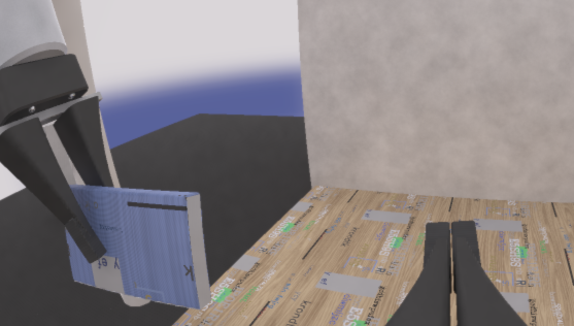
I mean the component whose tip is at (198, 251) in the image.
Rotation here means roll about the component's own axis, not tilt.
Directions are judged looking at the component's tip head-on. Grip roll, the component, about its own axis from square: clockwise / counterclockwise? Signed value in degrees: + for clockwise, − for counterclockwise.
18

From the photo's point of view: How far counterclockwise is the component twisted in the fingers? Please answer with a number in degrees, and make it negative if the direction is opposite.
-18

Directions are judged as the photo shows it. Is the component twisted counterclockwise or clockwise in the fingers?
Clockwise
